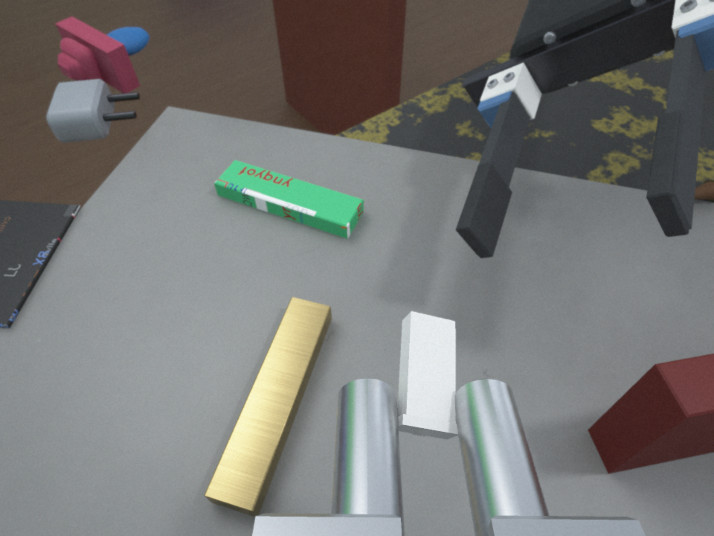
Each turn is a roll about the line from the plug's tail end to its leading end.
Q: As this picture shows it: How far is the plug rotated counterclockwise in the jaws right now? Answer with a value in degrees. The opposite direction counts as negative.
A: -18
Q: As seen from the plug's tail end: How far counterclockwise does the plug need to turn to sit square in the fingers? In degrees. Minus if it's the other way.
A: 18
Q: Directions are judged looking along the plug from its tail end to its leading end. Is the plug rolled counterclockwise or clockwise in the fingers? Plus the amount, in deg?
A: 18 degrees clockwise
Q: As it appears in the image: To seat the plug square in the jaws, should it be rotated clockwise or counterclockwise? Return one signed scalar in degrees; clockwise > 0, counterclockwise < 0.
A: -18
